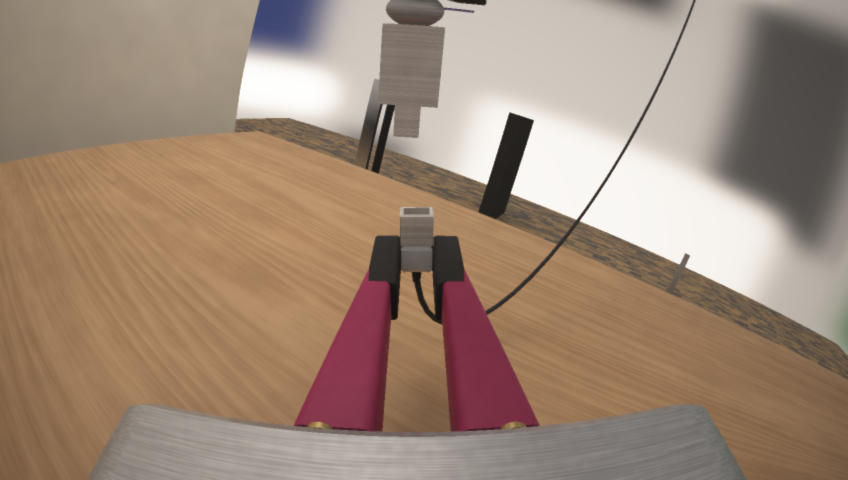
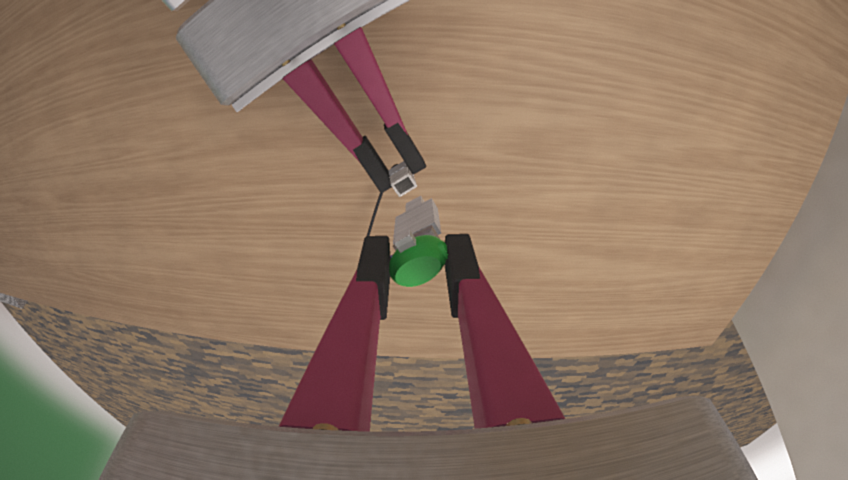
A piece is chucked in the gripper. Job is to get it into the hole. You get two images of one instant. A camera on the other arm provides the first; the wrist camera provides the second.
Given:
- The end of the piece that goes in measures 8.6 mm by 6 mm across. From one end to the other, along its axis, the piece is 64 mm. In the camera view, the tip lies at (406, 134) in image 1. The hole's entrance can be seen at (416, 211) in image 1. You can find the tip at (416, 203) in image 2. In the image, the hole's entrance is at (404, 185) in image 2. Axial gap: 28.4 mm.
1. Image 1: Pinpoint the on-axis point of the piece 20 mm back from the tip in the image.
(410, 78)
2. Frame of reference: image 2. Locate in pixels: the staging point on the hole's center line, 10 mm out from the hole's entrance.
(406, 192)
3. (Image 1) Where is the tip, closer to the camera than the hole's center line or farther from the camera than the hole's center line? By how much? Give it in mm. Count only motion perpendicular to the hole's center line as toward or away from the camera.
0.1 mm closer
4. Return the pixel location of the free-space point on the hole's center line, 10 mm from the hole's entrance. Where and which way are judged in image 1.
(416, 185)
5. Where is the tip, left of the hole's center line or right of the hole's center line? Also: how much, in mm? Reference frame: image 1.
3.8 mm left
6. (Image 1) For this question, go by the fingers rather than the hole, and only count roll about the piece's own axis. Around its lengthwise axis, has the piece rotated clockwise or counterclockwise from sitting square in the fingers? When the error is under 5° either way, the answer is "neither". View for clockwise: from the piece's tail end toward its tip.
Counterclockwise
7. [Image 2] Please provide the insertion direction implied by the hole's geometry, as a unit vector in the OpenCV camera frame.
[-0.15, -0.52, 0.84]
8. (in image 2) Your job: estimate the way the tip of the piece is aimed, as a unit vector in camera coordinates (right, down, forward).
[-0.03, -0.46, 0.89]
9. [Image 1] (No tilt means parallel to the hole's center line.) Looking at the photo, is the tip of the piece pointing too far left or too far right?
It's pointing too far left.
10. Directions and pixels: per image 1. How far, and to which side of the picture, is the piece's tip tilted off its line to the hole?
4° to the left
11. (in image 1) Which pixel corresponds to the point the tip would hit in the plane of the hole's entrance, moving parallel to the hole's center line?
(406, 211)
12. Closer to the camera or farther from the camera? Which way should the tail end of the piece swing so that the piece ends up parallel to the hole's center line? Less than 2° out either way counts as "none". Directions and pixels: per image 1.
Farther
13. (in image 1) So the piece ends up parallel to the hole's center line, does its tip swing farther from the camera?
No
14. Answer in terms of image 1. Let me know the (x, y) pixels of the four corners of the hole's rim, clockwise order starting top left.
(403, 207), (429, 207), (430, 214), (403, 214)
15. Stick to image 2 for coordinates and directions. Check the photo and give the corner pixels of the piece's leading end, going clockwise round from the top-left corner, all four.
(406, 203), (420, 195), (426, 204), (412, 212)
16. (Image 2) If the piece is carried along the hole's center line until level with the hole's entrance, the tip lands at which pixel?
(409, 182)
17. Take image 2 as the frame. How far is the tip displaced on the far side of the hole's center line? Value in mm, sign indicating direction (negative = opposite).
-1.2
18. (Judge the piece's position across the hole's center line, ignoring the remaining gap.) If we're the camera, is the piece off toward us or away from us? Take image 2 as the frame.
toward us
